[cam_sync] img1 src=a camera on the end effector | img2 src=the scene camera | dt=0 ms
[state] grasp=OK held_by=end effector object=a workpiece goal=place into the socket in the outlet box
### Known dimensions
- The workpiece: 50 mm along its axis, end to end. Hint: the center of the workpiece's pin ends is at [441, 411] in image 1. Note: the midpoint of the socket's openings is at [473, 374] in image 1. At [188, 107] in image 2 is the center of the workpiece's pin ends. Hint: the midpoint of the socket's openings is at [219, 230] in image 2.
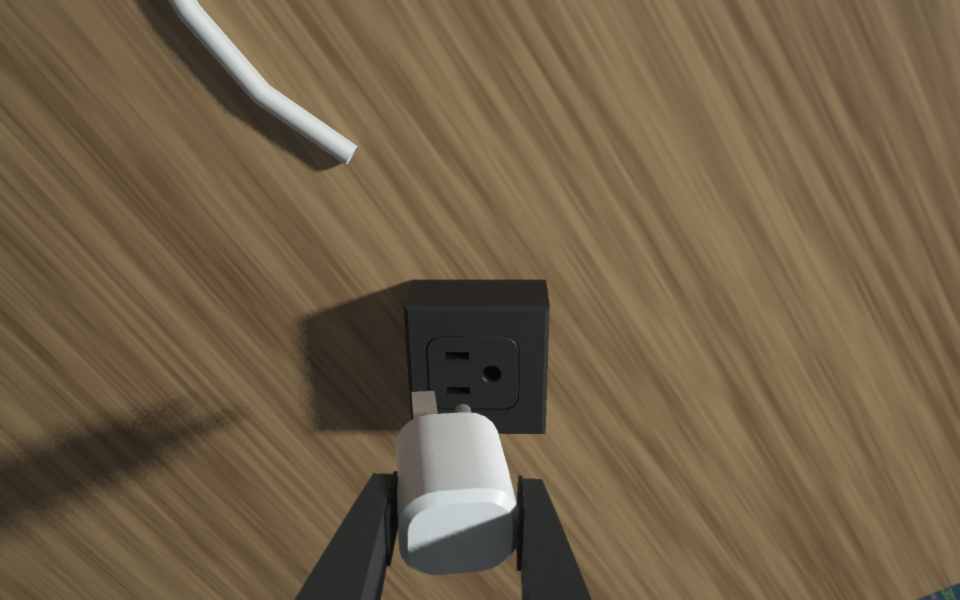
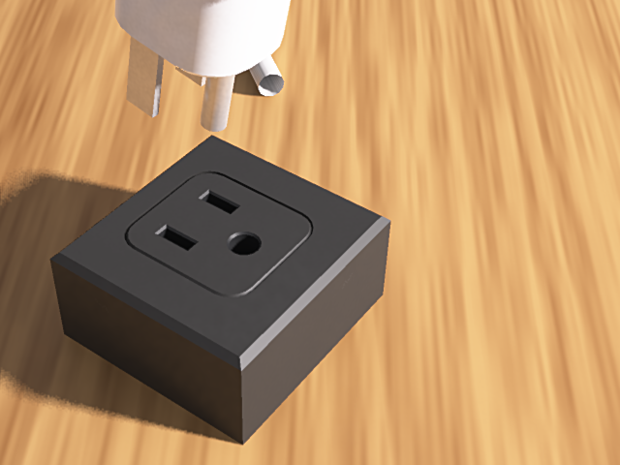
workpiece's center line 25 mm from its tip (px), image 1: [449, 466]
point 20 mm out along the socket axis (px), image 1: [469, 409]
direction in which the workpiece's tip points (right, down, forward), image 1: [-0.14, -0.39, 0.91]
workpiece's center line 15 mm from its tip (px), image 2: [196, 40]
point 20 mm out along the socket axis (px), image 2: [216, 146]
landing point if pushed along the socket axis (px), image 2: [194, 208]
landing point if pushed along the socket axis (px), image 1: [448, 368]

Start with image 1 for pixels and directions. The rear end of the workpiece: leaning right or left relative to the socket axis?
right

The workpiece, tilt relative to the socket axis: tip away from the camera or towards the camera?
away

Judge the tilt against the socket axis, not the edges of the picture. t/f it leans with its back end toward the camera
true

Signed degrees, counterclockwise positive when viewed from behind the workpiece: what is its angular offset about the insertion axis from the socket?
-2

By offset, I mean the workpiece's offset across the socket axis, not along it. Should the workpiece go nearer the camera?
No

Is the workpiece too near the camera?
Yes

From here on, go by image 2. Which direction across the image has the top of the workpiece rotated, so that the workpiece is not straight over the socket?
Right

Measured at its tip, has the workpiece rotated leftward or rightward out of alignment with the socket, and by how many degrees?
Leftward, 8°
